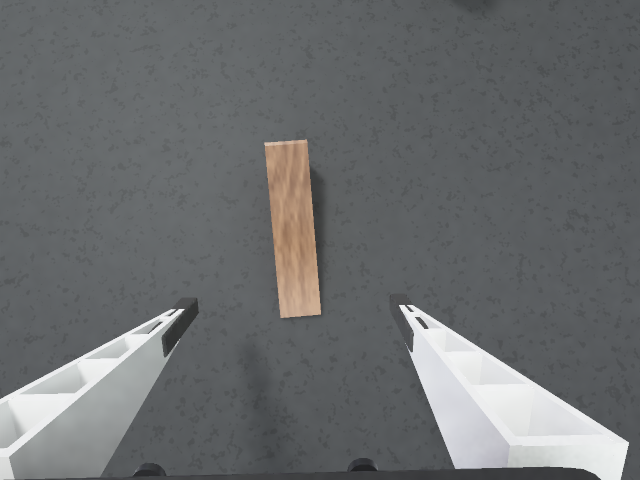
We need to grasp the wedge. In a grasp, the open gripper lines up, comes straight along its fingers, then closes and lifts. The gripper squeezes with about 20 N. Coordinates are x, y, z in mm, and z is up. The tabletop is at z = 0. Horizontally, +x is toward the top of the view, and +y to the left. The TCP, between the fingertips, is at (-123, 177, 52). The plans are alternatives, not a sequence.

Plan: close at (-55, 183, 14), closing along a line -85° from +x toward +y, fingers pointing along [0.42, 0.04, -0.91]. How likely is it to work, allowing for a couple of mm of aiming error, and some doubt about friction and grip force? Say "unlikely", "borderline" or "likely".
likely

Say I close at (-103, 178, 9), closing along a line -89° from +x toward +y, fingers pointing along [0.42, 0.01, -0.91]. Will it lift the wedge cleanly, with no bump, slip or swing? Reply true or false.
true

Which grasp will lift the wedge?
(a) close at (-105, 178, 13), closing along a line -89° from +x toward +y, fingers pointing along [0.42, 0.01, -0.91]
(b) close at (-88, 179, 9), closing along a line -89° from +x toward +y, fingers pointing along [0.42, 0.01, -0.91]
(b)

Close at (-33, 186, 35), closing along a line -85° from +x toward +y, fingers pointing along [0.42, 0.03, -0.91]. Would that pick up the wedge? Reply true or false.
false

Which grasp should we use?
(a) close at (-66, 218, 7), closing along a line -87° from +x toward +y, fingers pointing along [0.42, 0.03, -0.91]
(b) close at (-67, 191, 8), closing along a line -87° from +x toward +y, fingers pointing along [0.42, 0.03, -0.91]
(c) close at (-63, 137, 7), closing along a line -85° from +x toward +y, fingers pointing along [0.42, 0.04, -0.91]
(b)

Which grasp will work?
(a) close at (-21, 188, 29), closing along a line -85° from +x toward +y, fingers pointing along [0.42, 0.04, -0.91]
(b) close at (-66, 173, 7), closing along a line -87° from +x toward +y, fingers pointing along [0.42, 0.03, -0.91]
(b)
